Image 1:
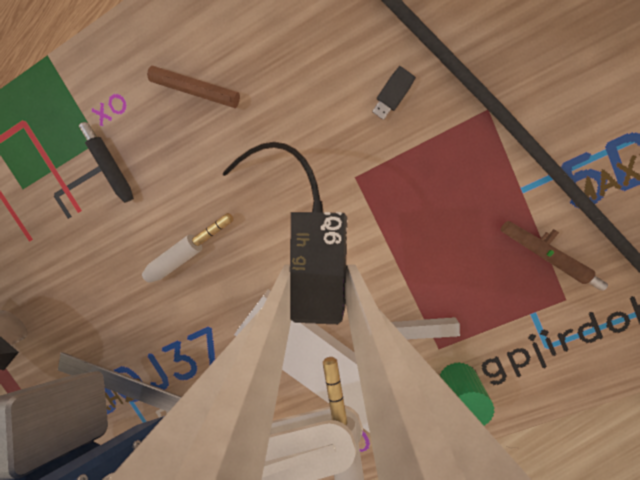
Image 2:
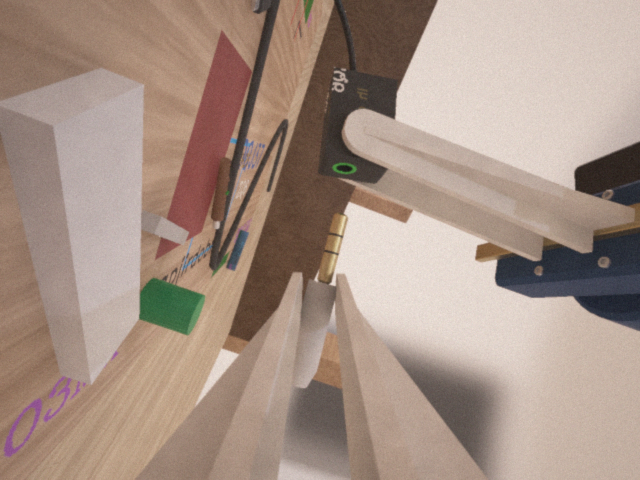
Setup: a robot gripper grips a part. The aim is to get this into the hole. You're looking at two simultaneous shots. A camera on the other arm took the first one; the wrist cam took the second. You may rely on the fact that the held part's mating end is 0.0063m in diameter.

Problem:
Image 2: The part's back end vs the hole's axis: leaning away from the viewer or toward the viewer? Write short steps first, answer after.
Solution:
If it were straight, the part would be seen about 71° from end-on
It's seen about 79° from end-on
Its back end leans 79 - 71 = 8° away from the viewer, so its tip points toward the viewer
Final answer: Away
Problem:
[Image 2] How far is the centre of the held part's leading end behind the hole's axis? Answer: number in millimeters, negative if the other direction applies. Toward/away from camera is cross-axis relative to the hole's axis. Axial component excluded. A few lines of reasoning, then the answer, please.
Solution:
Image 2: tip at (341, 214), hole at (344, 168)
Image 1: tip at (329, 359), hole at (315, 314)
Let g be the gap along the axis, d the offset away from image 2's camera, and s the offset to the right in image 2
s ≈ 0.7 mm
In image 2 it looks 19.1 mm out along the axis: 0.9 g + 0.44 d = 19.1
In image 1 it looks 6.0 mm across the axis (right is positive): 0.95 d - 0.3 s = 6.0
Solving: g = 18.0 mm, d = 6.5 mm
Final answer: +6.5
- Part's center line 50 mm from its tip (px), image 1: (347, 467)
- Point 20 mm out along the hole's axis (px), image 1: (314, 361)
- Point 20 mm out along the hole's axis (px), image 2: (340, 213)
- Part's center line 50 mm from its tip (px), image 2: (311, 330)
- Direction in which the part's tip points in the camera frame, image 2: [0.26, -0.96, 0.10]
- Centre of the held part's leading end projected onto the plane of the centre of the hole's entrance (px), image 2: (345, 175)
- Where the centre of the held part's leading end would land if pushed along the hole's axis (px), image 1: (330, 315)
